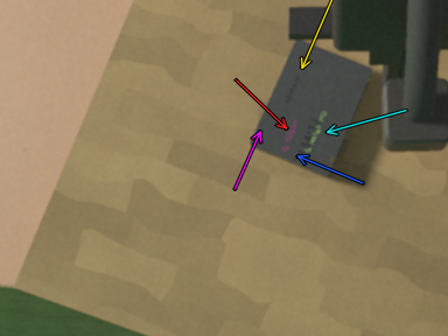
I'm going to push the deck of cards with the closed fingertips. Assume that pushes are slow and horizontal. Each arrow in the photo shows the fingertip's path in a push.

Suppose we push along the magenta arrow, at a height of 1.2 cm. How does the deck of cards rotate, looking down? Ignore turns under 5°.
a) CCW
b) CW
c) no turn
b
